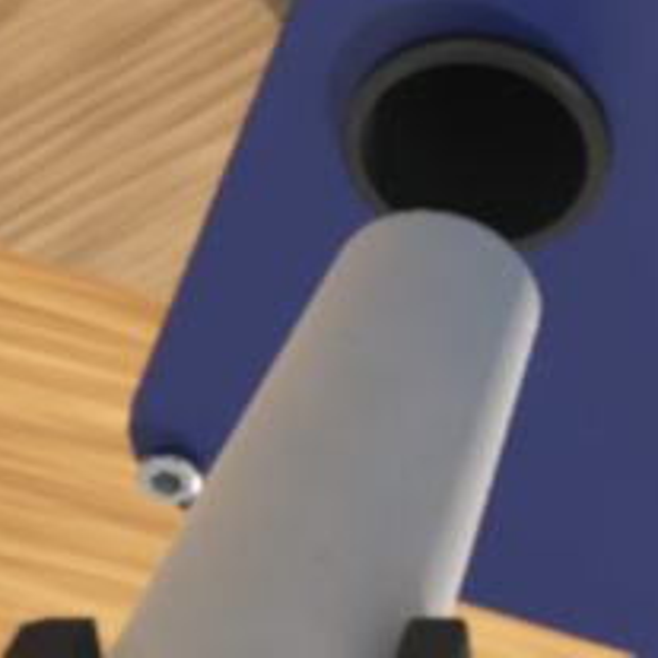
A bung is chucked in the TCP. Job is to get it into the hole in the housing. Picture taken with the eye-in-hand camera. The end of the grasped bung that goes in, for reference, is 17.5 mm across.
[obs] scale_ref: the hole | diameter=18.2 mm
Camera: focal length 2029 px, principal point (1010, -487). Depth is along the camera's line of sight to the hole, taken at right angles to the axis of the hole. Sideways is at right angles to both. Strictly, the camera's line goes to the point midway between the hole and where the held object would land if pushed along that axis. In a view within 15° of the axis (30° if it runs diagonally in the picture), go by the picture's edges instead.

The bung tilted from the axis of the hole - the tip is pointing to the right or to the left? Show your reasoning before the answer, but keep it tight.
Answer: Tip at (435, 296)
20 mm back along its center line: (340, 515)
If it were straight, that would be at (359, 522)
The difference has a component of 20.6 px to the left
At about 15.64 px/mm, that's 20.6 / 15.64 = 1.3 mm
Its rear end leans asin(1.3 / 20) = 4° that way, so its tip points to the right
Answer: right
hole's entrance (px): (474, 155)
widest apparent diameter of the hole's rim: 230 px
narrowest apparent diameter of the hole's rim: 181 px
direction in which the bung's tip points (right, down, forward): [0.04, -0.35, 0.94]
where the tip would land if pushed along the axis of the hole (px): (477, 174)
